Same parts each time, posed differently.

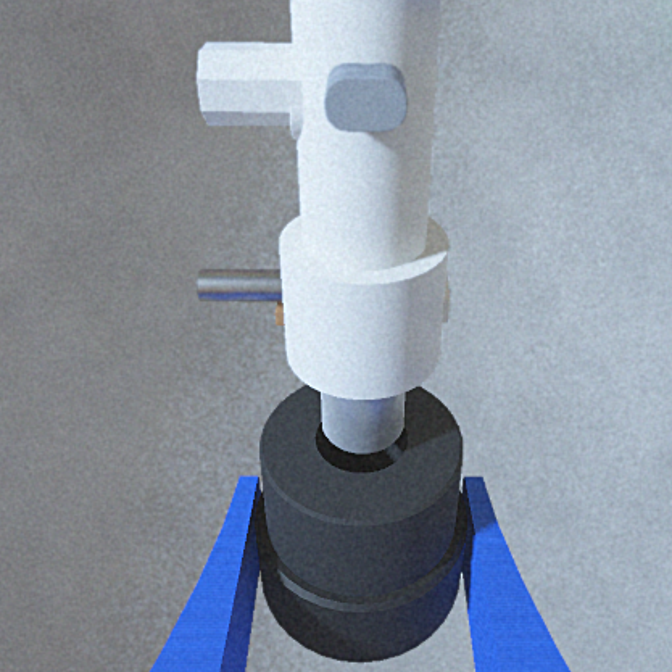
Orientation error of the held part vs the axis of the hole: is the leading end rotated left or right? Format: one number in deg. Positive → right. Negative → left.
0
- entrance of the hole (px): (361, 436)
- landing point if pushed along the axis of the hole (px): (362, 434)
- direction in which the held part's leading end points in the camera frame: [-0.01, 0.86, 0.51]

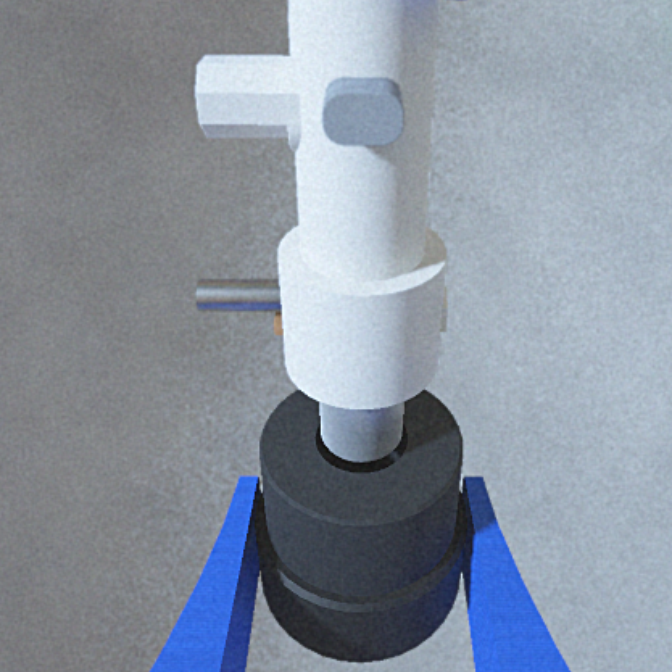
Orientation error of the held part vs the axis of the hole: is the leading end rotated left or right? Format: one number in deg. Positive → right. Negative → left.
0
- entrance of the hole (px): (361, 436)
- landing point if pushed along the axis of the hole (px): (361, 436)
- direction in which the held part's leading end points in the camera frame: [-0.01, 0.86, 0.51]

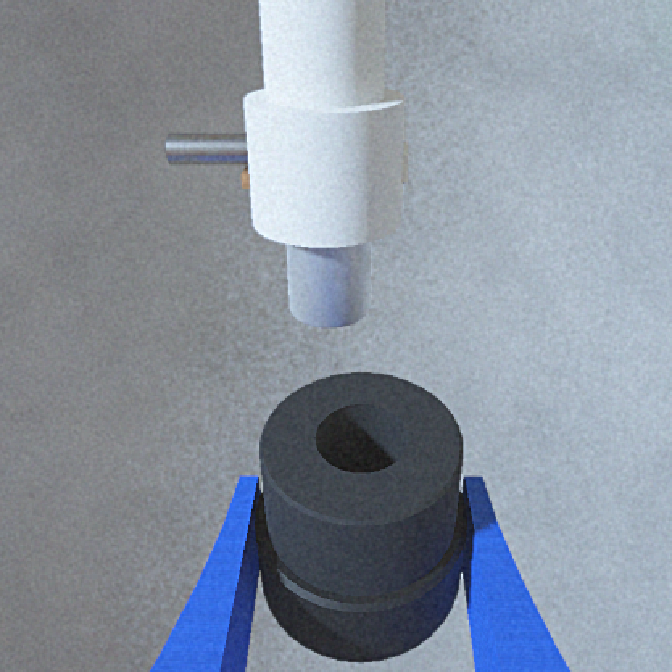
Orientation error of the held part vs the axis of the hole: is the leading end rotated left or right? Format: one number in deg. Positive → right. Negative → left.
0
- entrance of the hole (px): (361, 436)
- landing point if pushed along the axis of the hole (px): (332, 390)
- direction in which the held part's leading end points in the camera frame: [0.00, 0.91, 0.40]

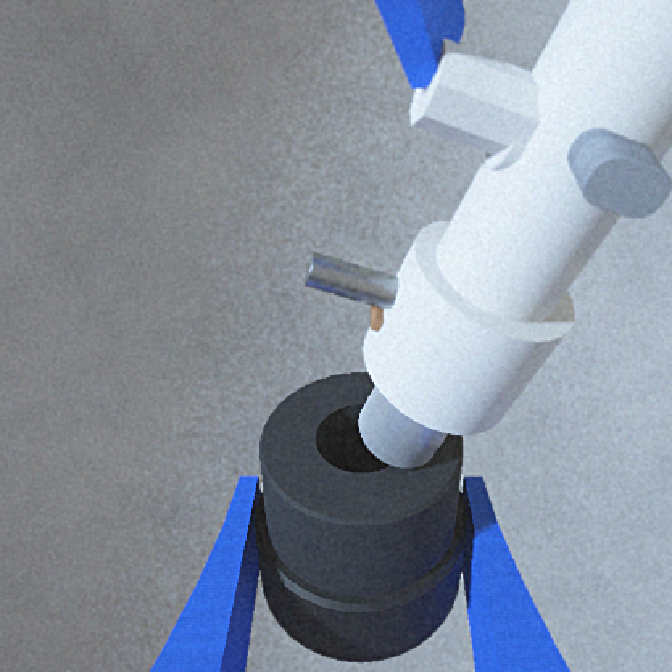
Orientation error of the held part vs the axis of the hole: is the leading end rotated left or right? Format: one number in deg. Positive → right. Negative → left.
-20
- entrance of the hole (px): (361, 436)
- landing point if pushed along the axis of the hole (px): (395, 444)
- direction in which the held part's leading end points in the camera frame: [-0.36, 0.75, 0.56]

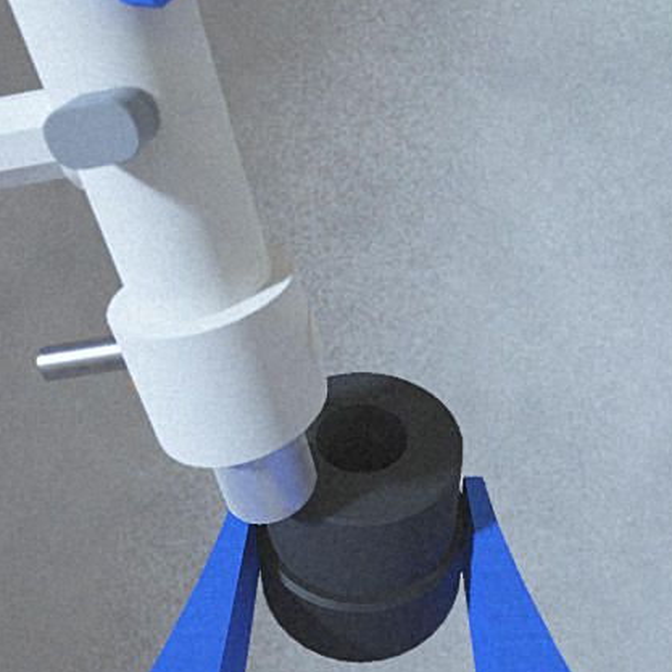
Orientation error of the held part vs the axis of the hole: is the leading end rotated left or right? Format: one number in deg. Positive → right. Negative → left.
10
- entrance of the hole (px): (361, 436)
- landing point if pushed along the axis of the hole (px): (273, 501)
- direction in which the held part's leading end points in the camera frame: [0.18, 0.88, 0.45]

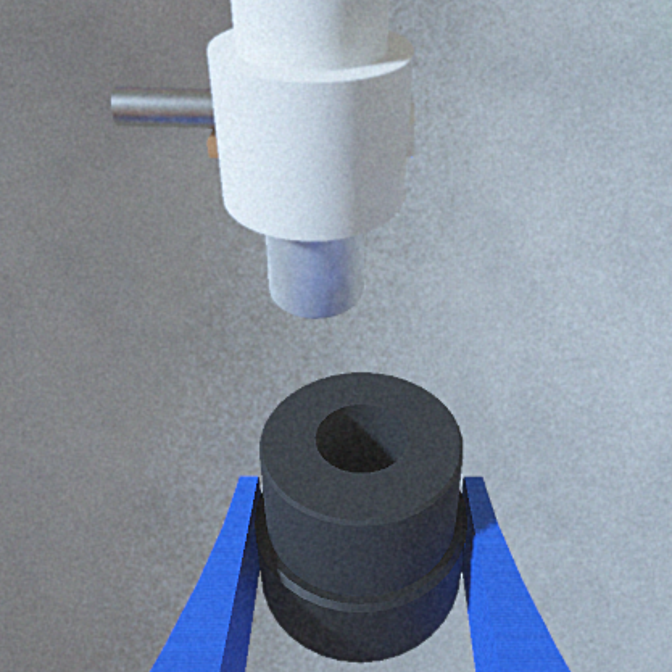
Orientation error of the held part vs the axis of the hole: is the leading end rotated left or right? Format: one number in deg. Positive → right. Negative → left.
-1
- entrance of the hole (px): (361, 436)
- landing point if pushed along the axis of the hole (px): (322, 436)
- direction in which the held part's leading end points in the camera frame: [-0.03, 0.82, 0.57]

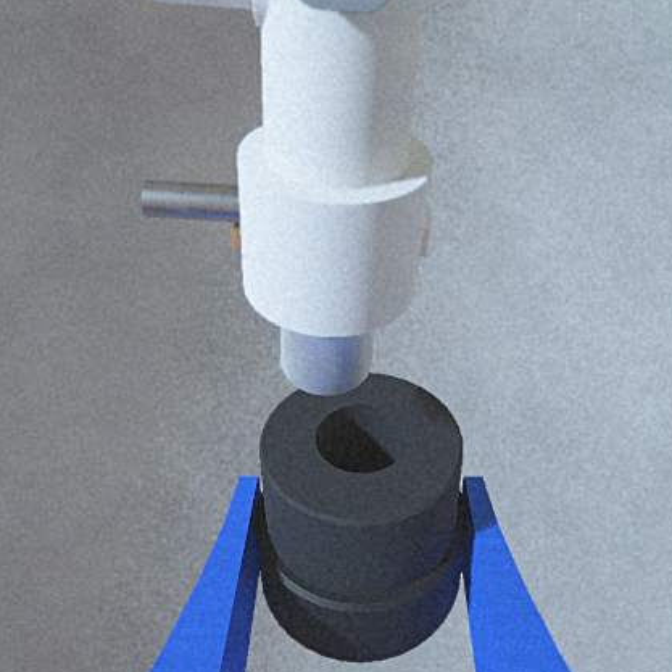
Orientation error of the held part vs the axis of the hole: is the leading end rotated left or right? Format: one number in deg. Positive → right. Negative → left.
-3
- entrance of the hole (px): (361, 436)
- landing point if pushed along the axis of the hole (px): (328, 445)
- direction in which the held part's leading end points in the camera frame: [-0.07, 0.81, 0.58]

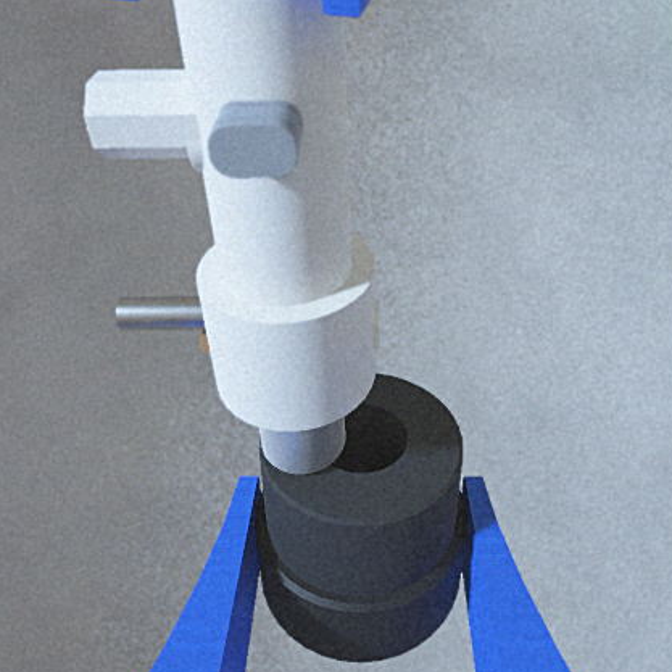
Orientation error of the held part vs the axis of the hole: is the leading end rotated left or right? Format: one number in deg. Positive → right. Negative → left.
1
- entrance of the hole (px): (361, 436)
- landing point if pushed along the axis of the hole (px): (304, 447)
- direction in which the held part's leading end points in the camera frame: [0.01, 0.82, 0.57]
